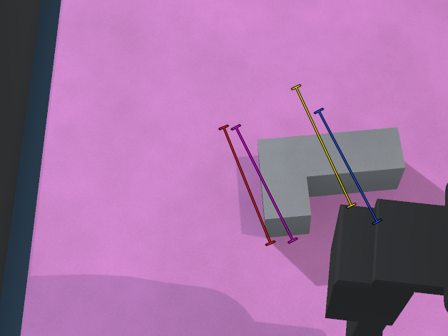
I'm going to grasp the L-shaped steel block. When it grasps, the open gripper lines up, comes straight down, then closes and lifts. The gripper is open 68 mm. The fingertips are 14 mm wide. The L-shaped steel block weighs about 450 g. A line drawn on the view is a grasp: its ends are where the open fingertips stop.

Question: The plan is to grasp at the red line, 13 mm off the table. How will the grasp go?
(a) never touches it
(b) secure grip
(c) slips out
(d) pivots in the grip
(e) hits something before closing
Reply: c
